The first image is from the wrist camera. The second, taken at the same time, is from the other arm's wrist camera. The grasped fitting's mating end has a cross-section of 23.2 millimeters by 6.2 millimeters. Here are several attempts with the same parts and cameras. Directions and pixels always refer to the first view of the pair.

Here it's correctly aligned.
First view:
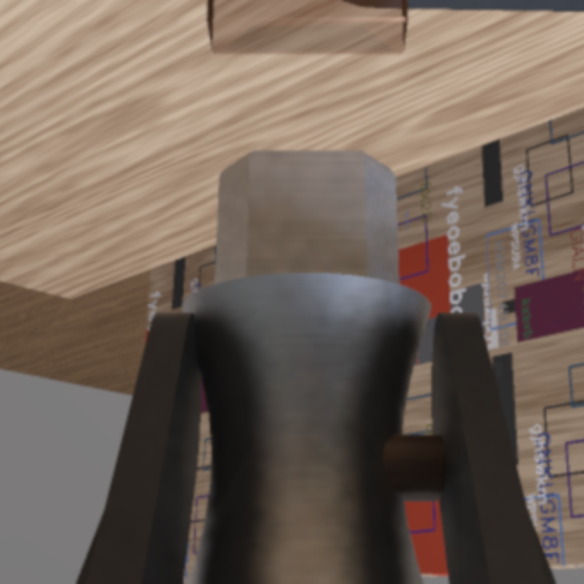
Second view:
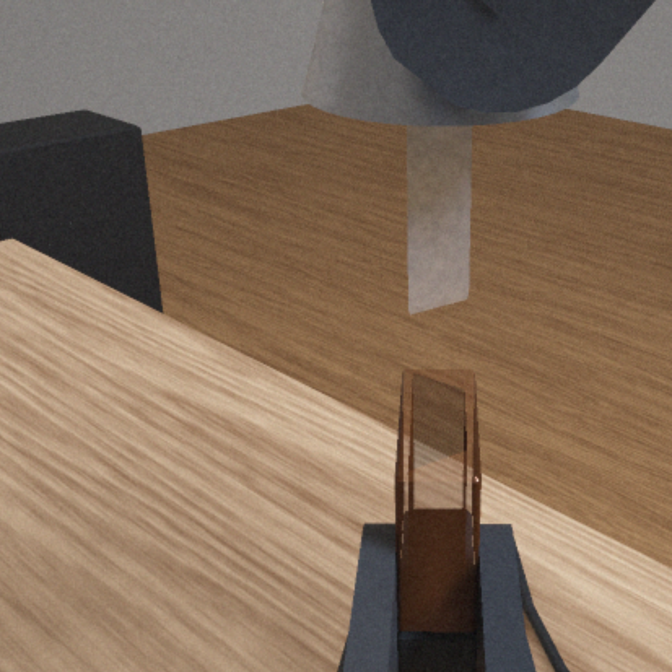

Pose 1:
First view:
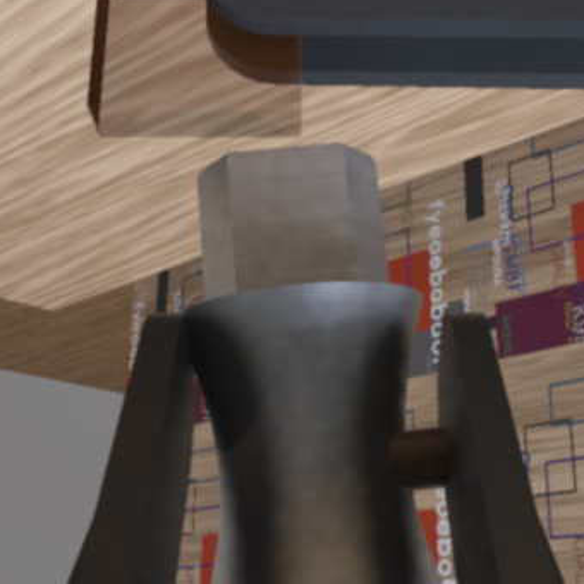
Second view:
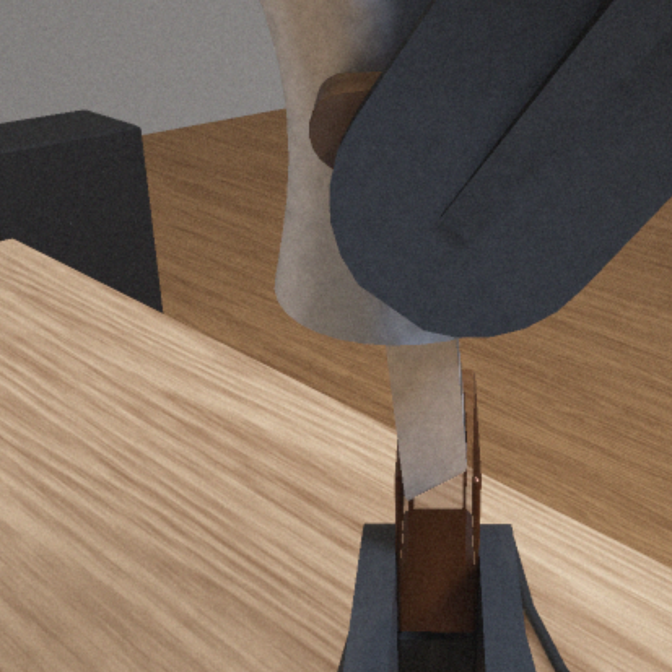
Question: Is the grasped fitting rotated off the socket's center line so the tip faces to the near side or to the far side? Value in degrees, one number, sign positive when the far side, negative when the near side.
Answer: -5
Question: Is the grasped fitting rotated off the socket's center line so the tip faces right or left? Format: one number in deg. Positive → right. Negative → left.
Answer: -6

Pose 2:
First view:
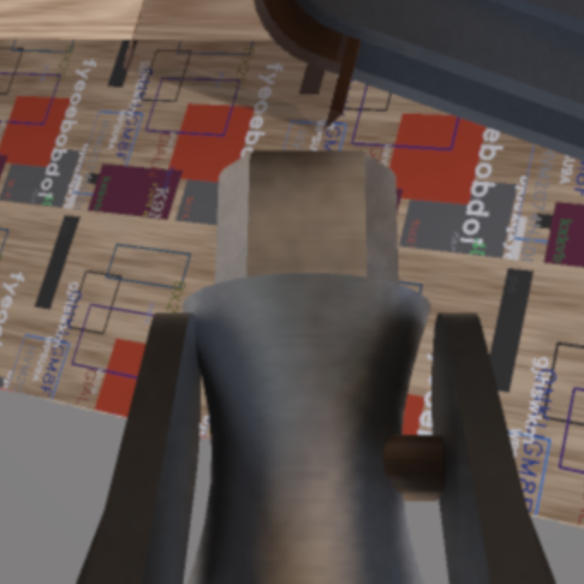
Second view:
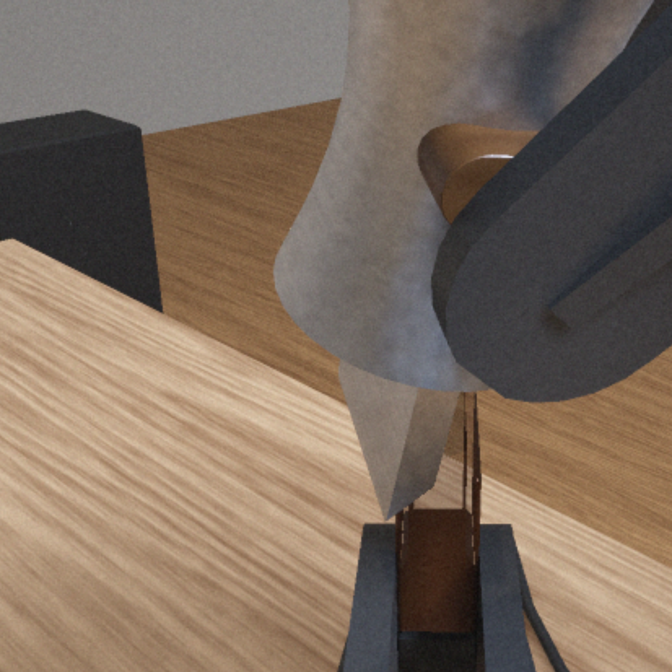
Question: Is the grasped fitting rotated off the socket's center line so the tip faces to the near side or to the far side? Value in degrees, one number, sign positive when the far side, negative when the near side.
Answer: 9
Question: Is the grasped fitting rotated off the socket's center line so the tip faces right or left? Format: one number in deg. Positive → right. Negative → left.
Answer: -12
